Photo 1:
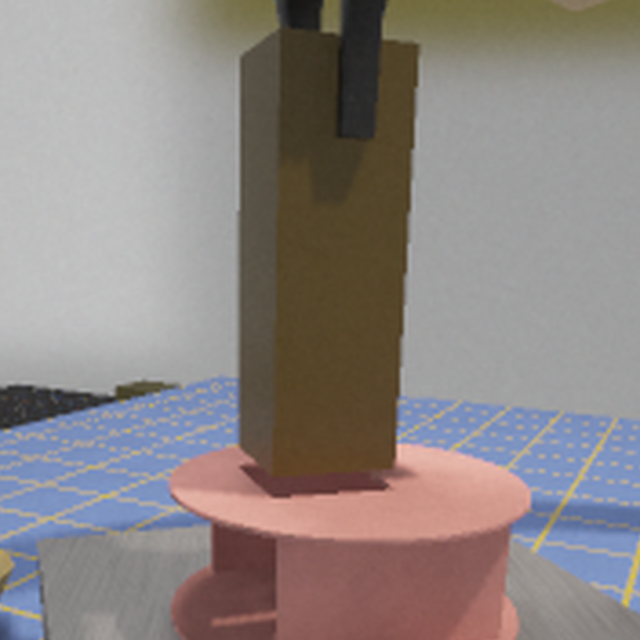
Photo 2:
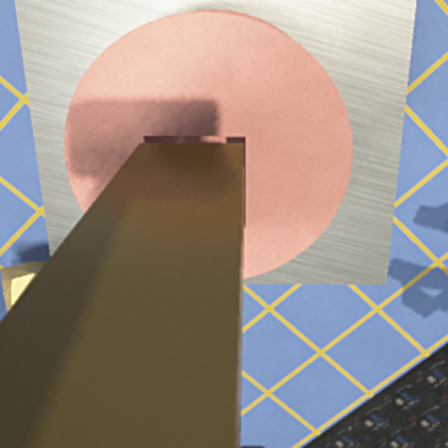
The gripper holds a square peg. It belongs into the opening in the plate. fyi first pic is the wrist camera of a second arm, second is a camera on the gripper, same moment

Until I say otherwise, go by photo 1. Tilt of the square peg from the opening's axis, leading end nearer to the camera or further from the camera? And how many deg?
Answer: nearer, 0.1°
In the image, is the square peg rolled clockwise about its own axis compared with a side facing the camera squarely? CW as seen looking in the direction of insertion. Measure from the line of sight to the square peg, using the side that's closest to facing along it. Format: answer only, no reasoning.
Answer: no
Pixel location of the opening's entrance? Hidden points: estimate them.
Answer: [313, 476]
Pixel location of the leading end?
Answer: [313, 457]
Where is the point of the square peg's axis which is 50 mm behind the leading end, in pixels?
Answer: [317, 304]
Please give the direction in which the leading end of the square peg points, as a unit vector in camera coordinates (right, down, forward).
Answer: [-0.03, 0.96, 0.28]
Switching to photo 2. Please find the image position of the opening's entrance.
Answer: [196, 183]
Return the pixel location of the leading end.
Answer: [193, 190]
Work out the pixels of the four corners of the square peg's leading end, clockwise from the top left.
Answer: [139, 142], [244, 143], [244, 236], [146, 235]
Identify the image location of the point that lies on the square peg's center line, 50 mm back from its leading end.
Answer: [169, 275]
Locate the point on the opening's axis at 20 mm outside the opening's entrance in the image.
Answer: [188, 207]
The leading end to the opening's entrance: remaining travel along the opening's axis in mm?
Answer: 6.6 mm
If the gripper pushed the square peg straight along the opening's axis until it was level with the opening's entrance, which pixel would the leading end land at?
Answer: [195, 183]
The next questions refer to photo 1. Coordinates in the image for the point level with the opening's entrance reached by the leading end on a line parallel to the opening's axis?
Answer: [312, 476]
